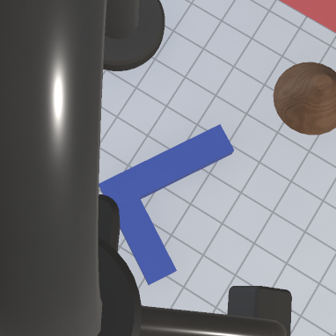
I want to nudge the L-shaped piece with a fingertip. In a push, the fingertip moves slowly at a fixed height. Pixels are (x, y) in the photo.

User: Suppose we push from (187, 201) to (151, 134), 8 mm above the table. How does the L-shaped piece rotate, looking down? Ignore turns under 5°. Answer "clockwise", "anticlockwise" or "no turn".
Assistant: anticlockwise
